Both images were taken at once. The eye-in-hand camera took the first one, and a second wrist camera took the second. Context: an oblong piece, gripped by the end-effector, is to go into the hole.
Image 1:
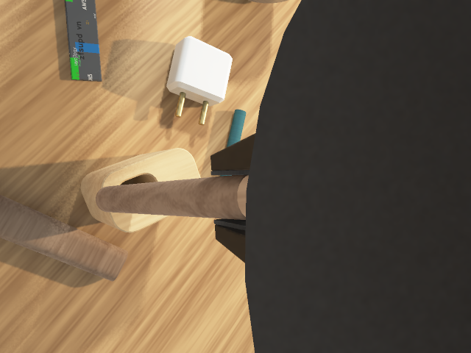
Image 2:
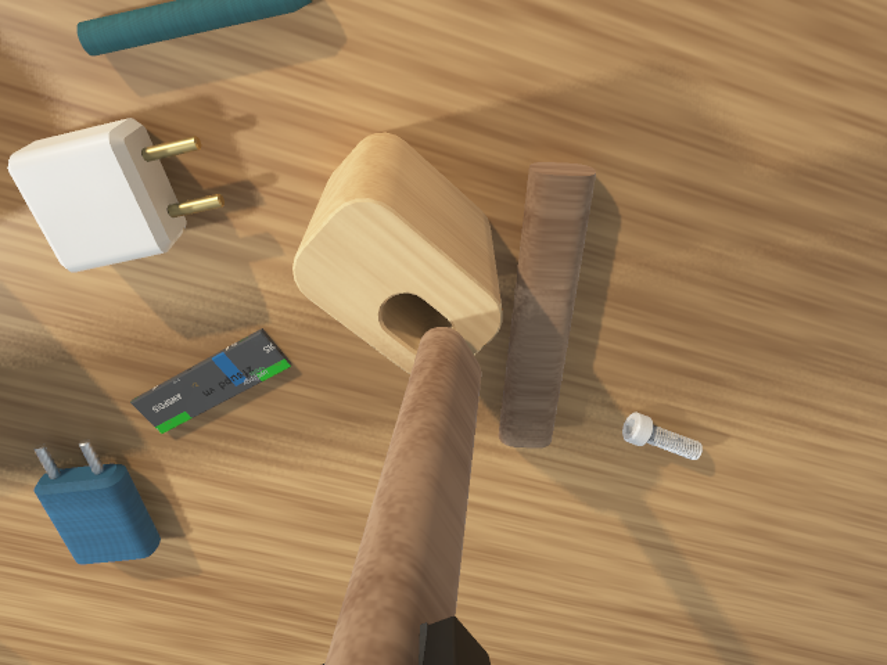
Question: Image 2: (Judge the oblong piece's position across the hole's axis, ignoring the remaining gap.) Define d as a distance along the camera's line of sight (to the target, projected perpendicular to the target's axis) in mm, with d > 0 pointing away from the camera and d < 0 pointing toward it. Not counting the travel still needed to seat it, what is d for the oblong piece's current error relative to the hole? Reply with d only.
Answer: 8.8
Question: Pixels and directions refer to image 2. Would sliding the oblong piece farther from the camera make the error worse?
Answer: Yes
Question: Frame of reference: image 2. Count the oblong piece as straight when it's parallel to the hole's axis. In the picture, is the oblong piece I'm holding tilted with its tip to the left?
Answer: No
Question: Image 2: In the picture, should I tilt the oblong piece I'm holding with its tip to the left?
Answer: Yes
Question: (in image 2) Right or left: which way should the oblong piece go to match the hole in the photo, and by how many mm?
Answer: Left, 9.2 mm
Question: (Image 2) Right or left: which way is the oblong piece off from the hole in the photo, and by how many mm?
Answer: Right, 9.2 mm
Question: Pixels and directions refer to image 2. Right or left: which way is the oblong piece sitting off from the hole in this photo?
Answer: right
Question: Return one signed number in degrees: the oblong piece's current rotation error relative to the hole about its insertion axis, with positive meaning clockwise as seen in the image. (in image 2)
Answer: 17
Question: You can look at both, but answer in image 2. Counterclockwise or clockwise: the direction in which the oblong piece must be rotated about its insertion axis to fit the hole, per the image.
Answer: counterclockwise
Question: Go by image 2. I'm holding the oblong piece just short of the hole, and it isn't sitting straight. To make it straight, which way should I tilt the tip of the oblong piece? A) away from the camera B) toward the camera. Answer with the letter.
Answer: B
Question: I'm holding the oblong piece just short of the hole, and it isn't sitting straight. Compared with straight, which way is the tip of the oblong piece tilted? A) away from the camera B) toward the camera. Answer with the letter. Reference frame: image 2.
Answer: A
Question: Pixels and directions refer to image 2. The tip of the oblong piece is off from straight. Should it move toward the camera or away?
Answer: toward
